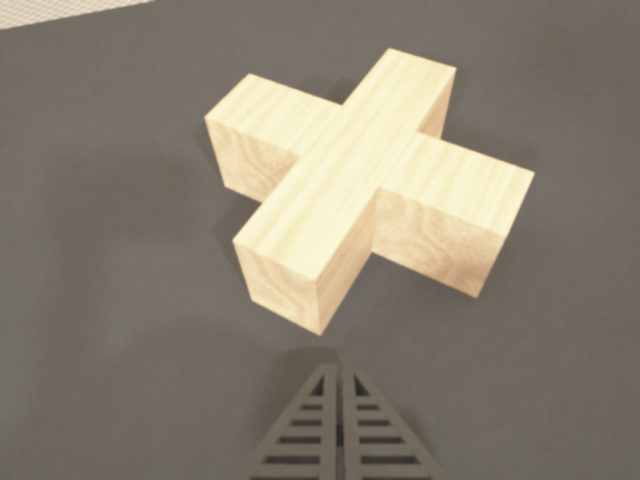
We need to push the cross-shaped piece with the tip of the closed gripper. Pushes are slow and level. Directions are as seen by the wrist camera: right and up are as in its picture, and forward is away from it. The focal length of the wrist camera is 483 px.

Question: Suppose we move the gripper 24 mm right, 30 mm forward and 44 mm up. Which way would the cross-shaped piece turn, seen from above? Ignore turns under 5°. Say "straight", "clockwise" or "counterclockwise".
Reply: counterclockwise

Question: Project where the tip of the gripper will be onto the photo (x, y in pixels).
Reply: (415, 199)

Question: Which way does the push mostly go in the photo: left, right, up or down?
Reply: up

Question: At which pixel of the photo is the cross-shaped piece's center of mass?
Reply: (357, 180)
